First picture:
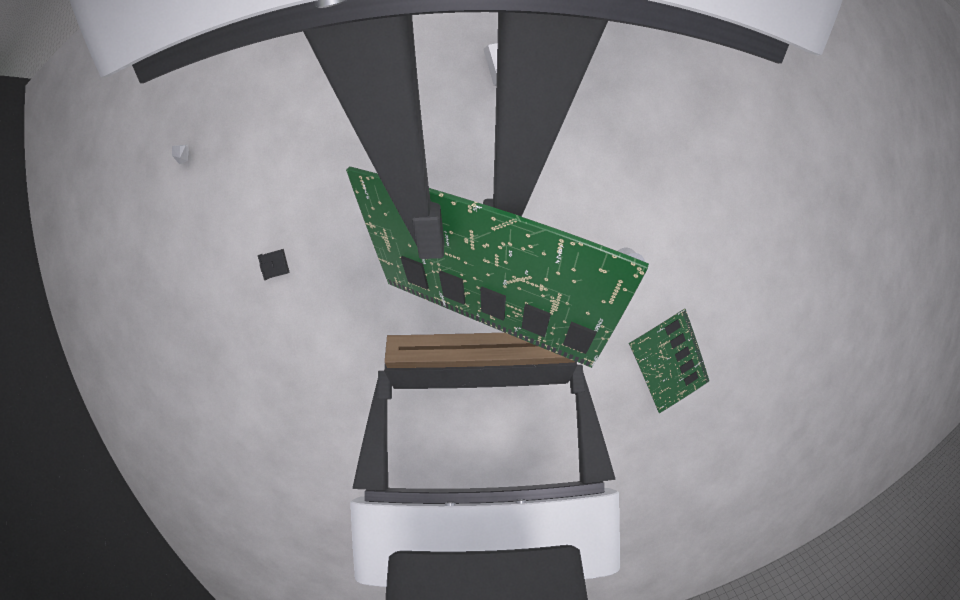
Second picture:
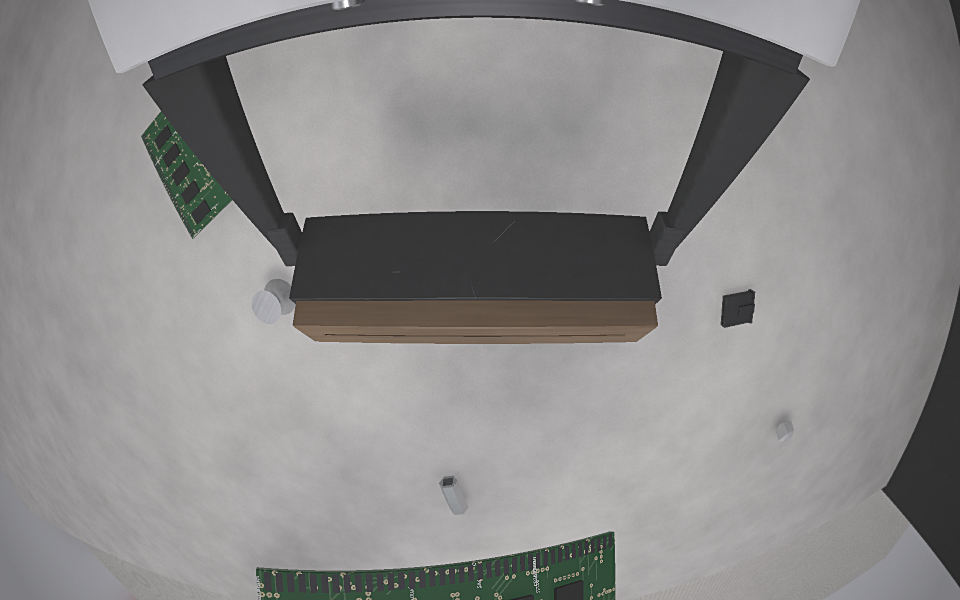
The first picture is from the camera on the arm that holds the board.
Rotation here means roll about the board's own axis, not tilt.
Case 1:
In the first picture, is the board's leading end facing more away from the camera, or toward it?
Away
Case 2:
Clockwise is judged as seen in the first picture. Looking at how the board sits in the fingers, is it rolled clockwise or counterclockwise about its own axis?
Clockwise
